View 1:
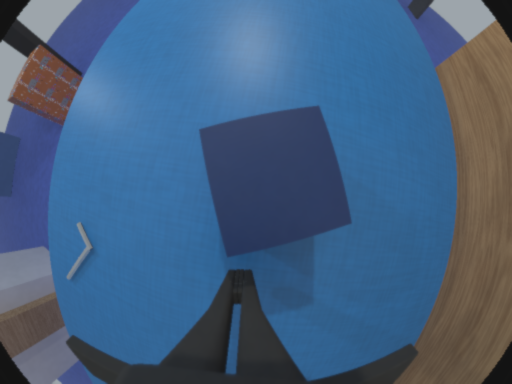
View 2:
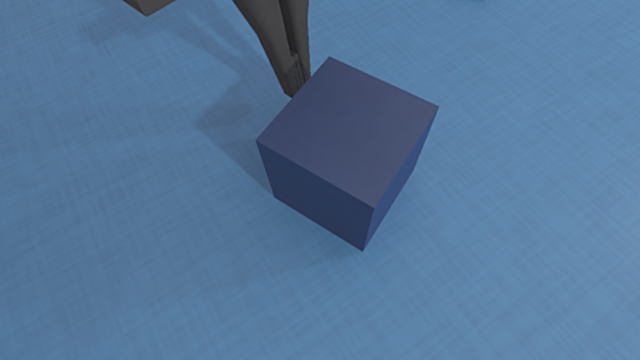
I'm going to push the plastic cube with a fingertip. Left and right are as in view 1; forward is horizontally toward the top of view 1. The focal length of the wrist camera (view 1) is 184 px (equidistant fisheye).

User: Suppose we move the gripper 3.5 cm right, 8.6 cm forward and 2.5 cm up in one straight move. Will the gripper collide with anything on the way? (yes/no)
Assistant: yes

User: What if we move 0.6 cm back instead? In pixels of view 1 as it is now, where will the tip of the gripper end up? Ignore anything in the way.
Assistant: (240, 282)

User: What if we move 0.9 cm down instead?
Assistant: (241, 269)
